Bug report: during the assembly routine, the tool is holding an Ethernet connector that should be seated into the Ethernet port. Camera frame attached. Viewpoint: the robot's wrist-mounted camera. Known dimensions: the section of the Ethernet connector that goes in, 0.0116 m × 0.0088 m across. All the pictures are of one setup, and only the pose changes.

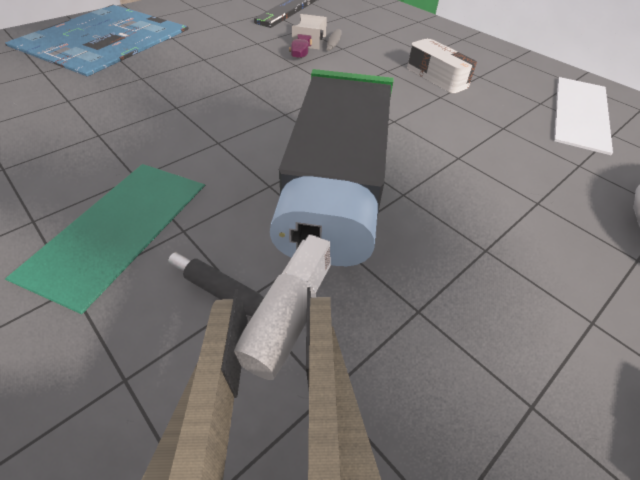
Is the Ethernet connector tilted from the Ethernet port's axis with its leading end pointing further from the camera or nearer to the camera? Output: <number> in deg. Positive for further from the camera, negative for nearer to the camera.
-5
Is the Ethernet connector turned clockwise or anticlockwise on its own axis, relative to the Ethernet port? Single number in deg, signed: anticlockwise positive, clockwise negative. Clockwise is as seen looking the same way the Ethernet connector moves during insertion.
3
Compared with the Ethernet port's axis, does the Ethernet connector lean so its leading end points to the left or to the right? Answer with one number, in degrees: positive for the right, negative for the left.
15
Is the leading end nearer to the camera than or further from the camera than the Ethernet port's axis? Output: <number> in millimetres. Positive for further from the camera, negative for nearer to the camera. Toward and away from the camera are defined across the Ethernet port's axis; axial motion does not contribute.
-4.1
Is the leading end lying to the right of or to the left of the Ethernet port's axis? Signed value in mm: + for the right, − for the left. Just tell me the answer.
4.4
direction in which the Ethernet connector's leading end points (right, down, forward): [0.42, -0.71, 0.57]

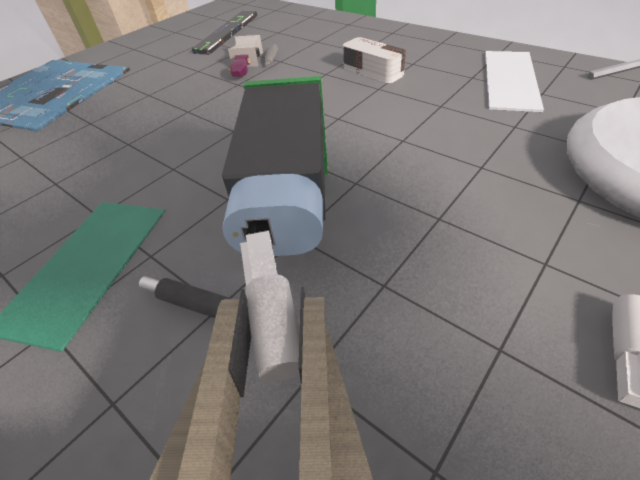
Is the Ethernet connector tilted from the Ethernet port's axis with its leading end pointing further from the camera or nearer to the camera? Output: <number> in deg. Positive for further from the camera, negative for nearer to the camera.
-6
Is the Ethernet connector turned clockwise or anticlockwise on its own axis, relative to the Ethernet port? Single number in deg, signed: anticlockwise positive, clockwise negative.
-3
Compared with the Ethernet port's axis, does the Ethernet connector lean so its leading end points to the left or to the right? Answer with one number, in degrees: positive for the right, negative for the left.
-14
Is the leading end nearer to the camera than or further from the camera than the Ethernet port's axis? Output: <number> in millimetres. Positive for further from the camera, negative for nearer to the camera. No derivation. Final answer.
-9.0
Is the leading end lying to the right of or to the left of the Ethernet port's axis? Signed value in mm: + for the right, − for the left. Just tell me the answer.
0.3
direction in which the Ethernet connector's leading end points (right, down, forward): [-0.23, -0.80, 0.56]

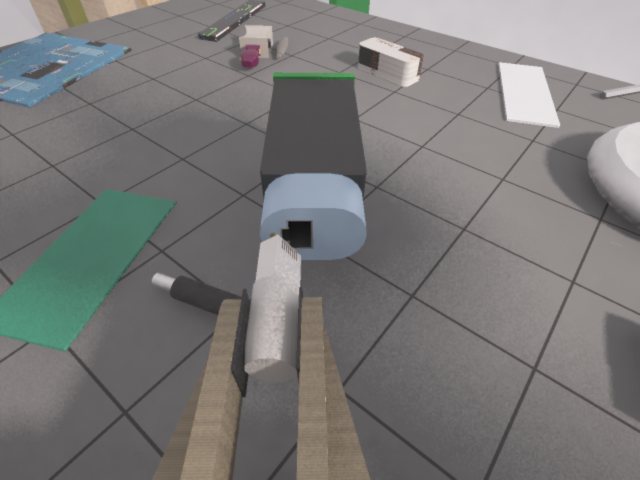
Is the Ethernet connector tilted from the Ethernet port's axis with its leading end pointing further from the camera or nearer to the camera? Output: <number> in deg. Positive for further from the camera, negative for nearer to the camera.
0
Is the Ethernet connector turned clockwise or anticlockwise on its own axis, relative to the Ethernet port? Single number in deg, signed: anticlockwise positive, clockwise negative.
34
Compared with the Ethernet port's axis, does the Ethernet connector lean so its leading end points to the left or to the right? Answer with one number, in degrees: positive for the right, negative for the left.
0
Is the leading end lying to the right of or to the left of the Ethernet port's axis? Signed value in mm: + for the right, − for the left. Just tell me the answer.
-5.6
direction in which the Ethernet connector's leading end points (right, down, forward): [-0.01, -0.73, 0.69]

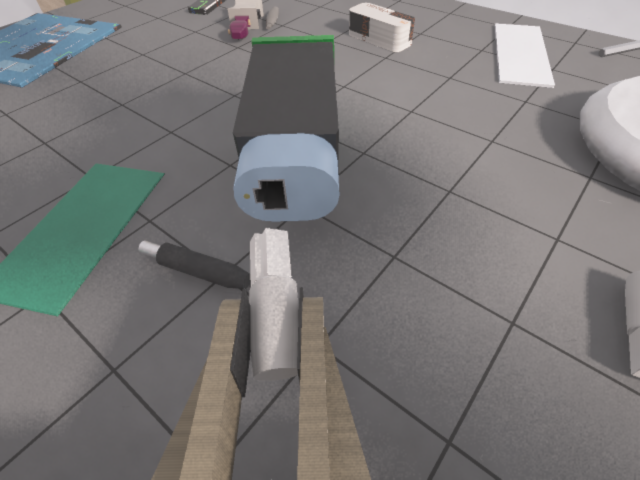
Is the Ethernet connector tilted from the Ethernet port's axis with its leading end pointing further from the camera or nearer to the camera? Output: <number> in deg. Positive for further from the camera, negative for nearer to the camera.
-9
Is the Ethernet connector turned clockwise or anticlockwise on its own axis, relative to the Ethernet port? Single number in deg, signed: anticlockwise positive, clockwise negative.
-25
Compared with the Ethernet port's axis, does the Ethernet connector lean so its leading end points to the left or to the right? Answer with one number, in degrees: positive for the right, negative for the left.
-7
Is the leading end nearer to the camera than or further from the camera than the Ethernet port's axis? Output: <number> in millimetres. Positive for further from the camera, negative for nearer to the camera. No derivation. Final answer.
1.9
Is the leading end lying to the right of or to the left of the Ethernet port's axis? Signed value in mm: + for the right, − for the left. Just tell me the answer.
0.3
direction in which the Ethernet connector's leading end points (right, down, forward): [-0.12, -0.85, 0.51]

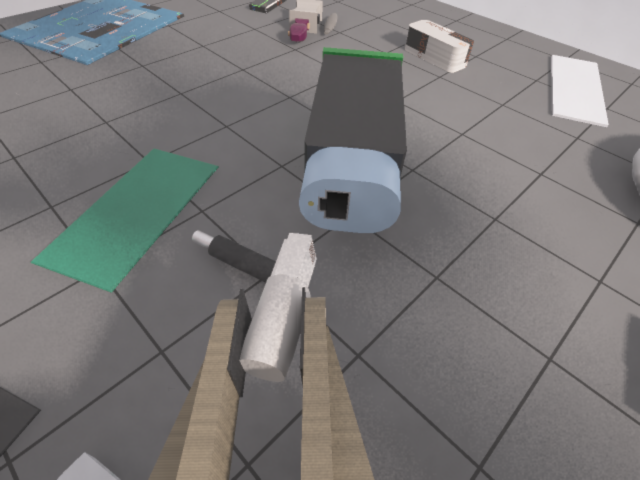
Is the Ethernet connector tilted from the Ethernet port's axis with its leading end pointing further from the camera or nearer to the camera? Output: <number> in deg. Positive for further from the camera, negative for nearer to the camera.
-4
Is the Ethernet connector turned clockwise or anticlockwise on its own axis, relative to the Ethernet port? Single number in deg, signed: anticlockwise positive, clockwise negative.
9
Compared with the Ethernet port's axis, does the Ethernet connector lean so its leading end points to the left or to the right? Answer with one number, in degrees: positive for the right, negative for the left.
7
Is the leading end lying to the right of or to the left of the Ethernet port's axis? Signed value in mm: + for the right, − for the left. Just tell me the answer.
-8.5
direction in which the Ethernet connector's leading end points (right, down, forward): [0.23, -0.77, 0.60]

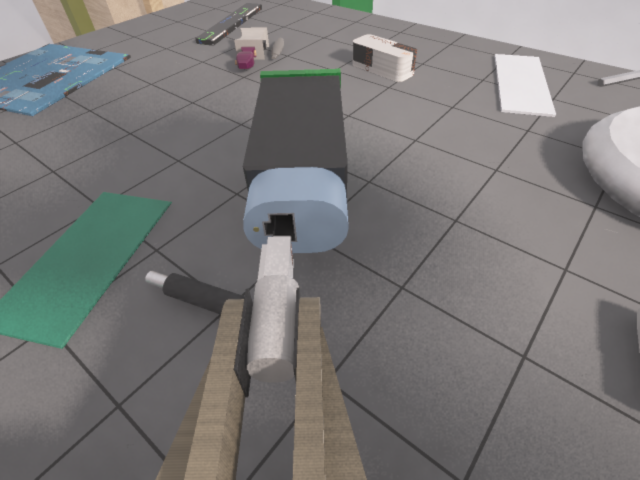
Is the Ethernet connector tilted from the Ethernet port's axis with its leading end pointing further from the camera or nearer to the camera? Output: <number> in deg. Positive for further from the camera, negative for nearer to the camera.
0
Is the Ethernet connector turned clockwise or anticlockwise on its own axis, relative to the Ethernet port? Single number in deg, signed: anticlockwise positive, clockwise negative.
0
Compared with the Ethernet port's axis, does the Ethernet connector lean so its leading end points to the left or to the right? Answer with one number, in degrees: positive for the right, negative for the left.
0
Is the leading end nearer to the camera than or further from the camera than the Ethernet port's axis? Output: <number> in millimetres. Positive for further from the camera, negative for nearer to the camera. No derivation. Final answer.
0.0
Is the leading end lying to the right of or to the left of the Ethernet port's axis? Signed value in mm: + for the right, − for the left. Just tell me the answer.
0.0
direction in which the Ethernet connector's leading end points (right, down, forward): [-0.01, -0.72, 0.69]

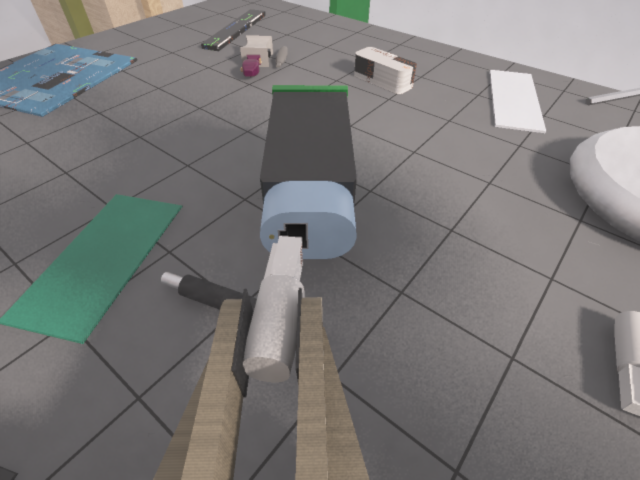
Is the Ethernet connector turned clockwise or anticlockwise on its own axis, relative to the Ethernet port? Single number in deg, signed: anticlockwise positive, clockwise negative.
0
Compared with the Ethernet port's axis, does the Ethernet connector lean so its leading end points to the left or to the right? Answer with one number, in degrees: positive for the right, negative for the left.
6
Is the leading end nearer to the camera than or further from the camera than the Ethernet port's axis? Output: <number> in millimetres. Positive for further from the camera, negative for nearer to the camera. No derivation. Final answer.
-9.6
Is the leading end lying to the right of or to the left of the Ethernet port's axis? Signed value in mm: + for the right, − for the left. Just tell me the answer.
-1.3
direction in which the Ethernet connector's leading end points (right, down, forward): [0.10, -0.72, 0.69]

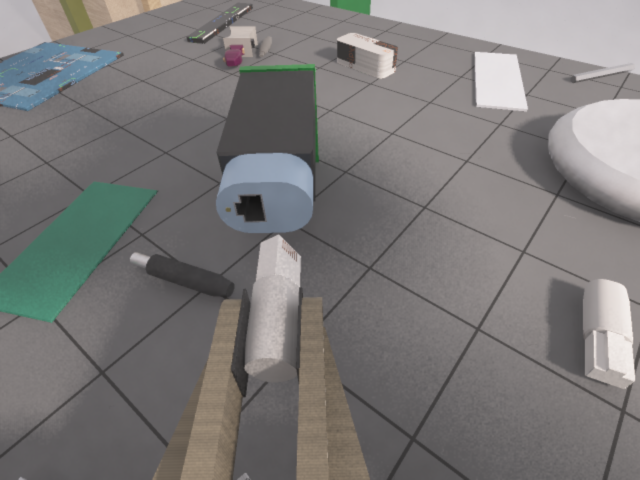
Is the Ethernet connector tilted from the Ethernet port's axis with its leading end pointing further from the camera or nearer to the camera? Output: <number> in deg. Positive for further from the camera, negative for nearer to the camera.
0
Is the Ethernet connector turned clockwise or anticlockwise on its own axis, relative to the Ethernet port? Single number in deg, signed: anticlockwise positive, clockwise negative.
30
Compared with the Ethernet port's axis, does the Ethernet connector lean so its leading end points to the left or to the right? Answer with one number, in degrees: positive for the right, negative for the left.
0
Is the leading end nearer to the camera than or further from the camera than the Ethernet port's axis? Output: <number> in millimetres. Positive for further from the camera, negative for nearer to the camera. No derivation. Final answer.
-5.4
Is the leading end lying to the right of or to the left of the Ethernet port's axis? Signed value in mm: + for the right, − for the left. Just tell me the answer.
10.8
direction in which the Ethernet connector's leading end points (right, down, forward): [-0.01, -0.72, 0.69]
